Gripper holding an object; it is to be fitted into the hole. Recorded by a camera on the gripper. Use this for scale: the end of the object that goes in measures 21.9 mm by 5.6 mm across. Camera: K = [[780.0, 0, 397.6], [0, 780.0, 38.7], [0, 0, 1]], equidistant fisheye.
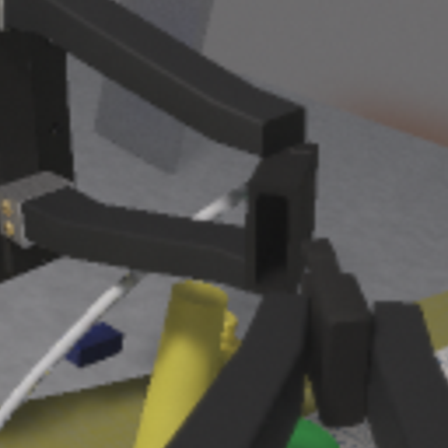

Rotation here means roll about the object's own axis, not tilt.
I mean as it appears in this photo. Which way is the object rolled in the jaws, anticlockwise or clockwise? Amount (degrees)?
1 degree anticlockwise
